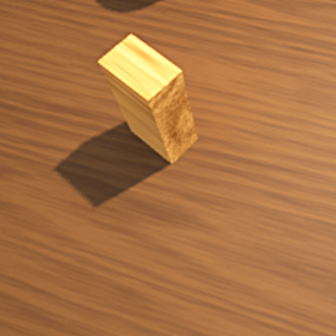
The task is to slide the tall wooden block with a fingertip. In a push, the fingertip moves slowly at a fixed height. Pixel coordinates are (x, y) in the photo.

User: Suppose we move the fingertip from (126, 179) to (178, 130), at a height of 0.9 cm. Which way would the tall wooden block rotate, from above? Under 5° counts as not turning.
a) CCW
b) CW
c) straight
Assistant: a
